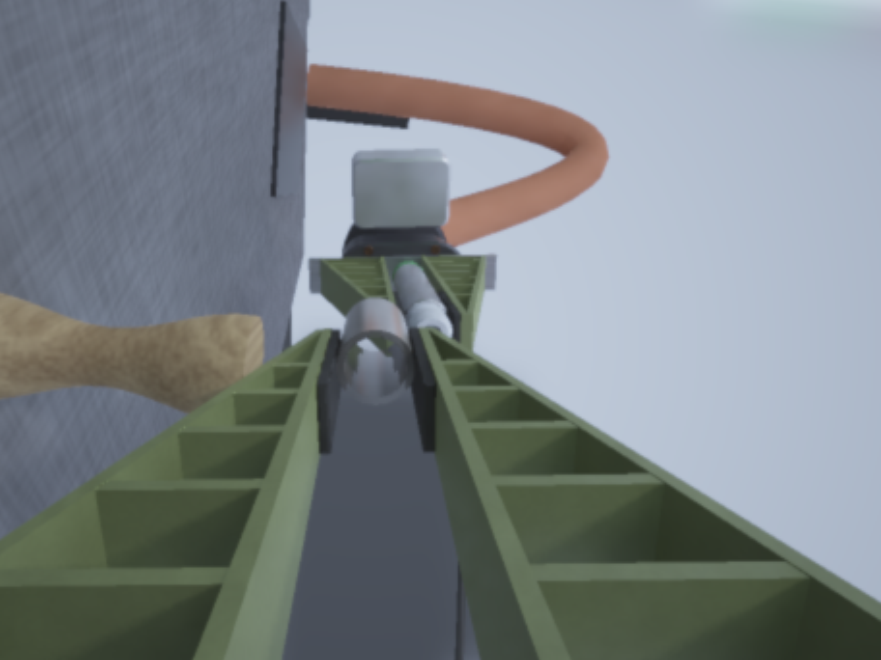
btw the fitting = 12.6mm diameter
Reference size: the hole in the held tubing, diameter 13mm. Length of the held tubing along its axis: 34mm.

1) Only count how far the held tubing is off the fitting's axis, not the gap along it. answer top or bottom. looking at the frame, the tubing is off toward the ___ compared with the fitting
top
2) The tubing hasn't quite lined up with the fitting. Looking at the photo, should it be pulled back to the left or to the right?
It should be pulled back to the right.
